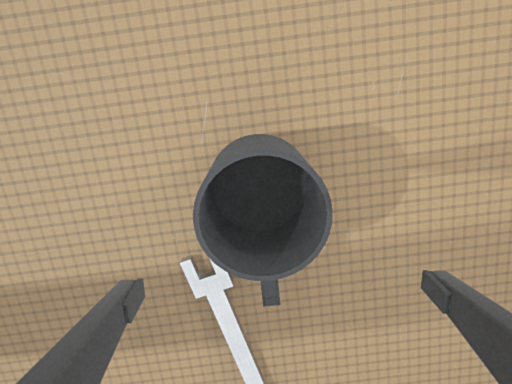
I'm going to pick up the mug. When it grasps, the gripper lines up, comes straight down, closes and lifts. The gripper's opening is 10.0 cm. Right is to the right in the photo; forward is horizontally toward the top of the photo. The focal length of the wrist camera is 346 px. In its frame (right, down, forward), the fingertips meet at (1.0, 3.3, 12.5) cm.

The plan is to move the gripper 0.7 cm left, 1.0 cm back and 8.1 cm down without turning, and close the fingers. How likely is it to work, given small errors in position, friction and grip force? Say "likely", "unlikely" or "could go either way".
could go either way
